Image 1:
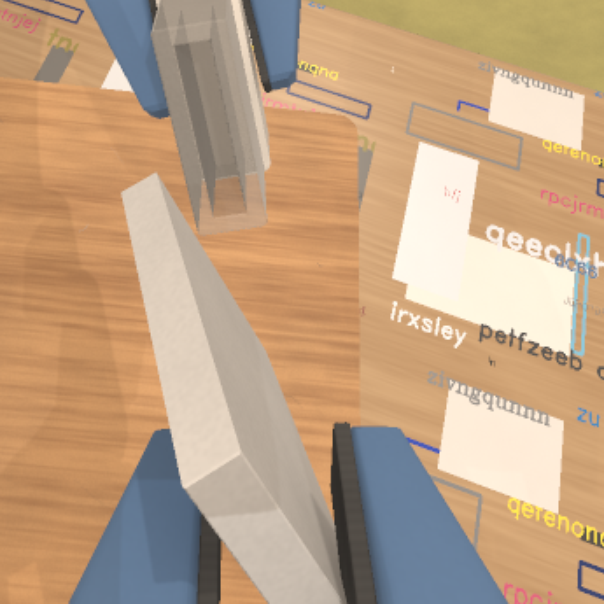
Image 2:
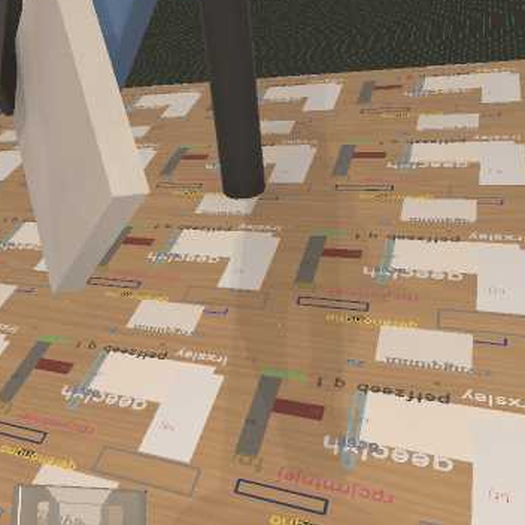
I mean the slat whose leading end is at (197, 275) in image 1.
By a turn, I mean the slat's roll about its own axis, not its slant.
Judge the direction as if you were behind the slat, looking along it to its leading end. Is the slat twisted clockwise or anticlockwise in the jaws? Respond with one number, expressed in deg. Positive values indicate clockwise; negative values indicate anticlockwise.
-26
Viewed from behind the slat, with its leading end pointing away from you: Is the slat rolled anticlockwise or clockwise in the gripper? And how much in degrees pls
anticlockwise, 26 degrees
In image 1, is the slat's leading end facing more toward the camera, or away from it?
away
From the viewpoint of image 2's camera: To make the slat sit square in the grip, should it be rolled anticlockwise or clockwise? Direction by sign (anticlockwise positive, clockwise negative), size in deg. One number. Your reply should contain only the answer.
26
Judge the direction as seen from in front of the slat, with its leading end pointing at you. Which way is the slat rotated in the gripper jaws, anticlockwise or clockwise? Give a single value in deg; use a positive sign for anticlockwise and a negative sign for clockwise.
-26
